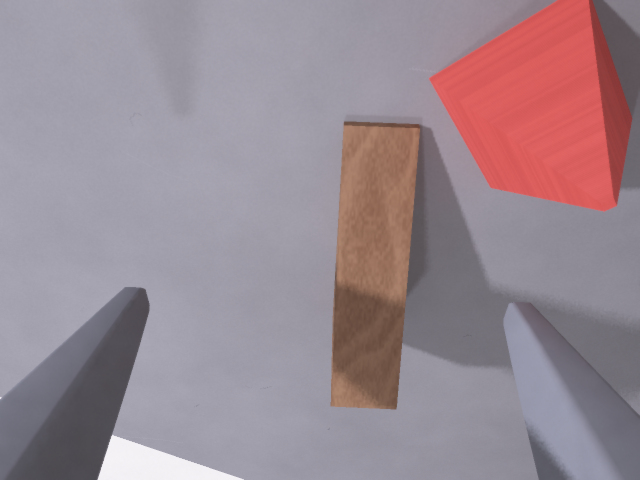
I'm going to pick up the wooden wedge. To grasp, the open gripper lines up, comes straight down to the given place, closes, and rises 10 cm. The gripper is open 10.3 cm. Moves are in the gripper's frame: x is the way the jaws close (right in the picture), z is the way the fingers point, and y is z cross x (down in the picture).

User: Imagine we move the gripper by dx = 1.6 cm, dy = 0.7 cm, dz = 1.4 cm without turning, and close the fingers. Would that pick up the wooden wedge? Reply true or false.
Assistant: false

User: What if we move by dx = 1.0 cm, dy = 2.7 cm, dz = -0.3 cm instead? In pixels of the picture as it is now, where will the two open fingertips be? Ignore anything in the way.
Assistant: (193, 366) and (519, 379)

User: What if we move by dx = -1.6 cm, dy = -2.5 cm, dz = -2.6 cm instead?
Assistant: (18, 296) and (489, 314)
